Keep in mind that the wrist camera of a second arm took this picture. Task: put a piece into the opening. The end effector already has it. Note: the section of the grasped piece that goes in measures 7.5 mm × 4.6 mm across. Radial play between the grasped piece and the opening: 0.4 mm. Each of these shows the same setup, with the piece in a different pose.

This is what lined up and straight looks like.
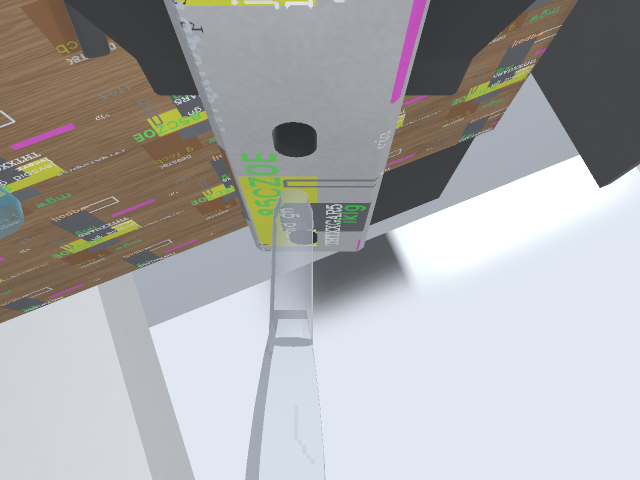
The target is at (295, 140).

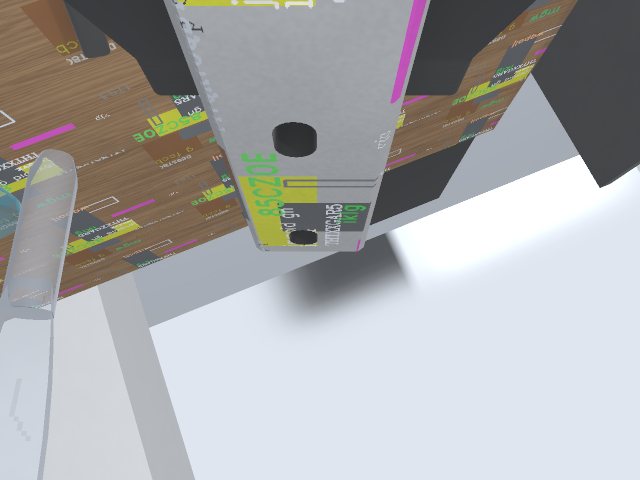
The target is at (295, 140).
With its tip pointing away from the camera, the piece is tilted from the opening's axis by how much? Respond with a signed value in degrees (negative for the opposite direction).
0
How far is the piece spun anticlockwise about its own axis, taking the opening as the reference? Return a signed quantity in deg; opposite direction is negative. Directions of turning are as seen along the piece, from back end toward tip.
-25
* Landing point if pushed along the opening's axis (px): (66, 116)

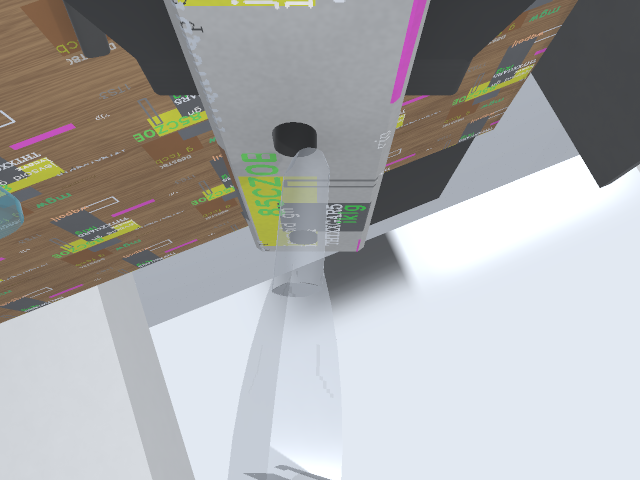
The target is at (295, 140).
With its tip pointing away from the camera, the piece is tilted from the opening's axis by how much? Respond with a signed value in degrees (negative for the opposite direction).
0
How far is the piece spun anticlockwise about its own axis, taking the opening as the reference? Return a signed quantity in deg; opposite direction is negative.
-26
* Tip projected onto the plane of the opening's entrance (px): (307, 144)

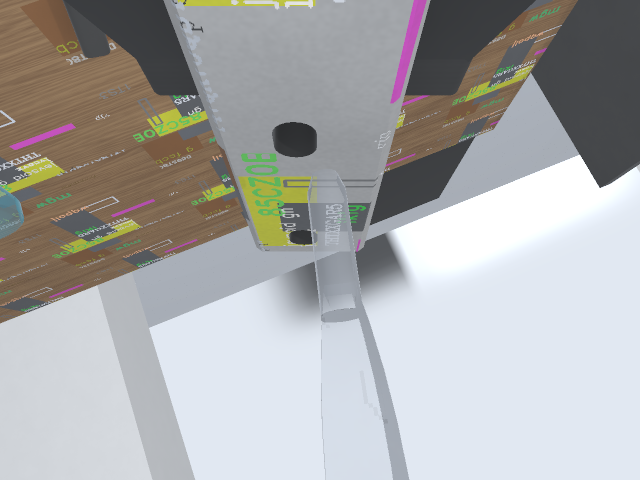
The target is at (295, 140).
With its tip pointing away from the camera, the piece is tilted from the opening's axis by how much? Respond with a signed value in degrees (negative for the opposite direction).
+1
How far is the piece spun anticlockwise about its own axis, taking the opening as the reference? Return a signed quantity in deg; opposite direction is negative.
0
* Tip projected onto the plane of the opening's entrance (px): (324, 143)

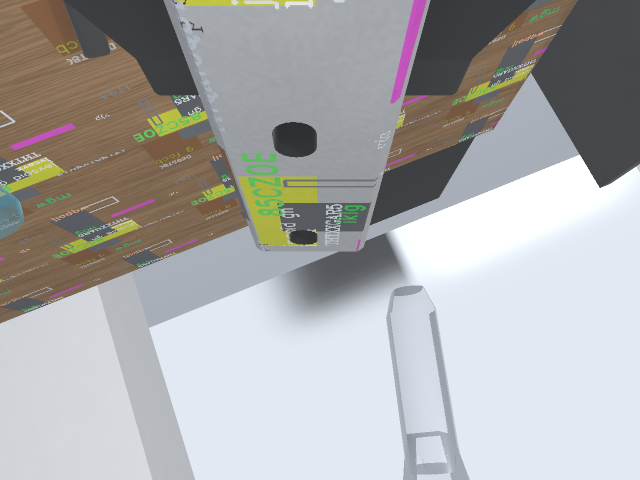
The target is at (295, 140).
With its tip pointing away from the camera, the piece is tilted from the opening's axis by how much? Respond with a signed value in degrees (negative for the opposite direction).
-2
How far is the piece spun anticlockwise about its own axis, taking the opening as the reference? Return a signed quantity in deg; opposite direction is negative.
0
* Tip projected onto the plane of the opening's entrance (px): (396, 126)

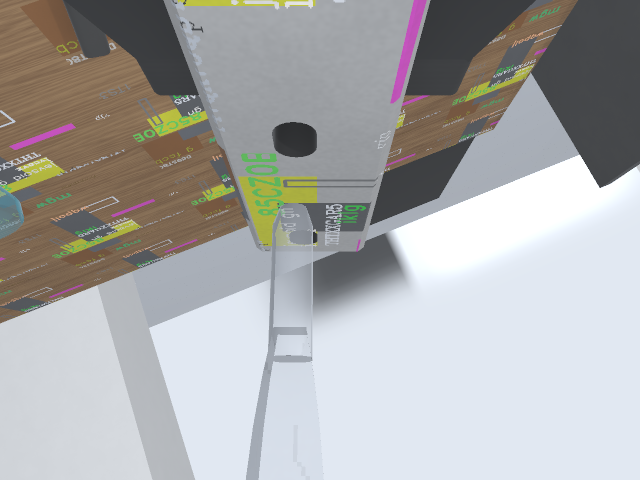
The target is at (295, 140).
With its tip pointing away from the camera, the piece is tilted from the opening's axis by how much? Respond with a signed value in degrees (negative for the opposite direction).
0
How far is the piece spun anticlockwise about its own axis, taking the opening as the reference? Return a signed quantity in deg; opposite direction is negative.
0
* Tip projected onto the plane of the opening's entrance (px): (295, 140)

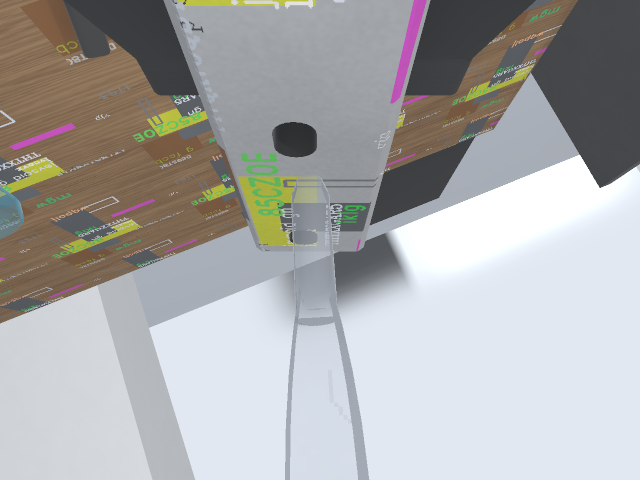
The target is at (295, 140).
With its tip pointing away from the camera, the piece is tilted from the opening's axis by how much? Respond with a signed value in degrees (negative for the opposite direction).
+4
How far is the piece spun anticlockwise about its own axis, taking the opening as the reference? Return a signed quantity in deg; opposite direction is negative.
-1
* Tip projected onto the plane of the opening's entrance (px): (309, 148)
